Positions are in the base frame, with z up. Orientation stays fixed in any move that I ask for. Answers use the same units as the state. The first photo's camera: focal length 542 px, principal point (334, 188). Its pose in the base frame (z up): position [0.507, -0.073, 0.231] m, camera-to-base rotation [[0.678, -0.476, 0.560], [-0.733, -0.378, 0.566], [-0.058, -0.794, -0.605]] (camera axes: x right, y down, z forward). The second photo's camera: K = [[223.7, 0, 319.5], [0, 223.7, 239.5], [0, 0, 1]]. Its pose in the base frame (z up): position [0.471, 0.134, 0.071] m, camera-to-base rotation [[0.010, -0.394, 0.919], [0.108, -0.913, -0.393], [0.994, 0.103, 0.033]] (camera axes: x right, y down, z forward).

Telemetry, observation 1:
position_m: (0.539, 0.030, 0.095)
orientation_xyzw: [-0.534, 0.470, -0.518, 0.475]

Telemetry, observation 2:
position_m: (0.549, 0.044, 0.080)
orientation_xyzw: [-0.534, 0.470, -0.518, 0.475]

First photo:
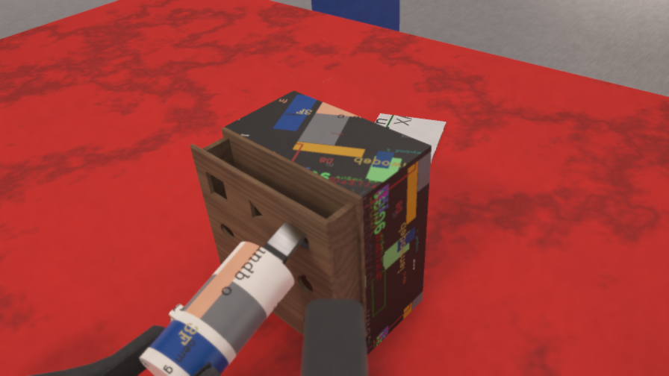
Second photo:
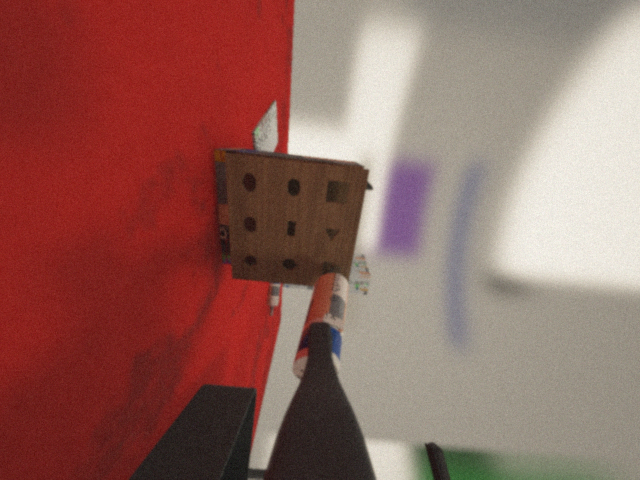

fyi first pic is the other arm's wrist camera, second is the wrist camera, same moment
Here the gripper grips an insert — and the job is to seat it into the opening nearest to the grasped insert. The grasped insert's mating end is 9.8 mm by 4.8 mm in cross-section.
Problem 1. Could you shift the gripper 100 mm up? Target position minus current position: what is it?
(0.000, 0.000, 0.100)
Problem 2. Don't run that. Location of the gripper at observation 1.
(0.539, 0.030, 0.095)
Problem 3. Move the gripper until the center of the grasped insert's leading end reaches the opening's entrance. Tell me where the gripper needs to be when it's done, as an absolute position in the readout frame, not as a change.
(0.550, 0.044, 0.075)
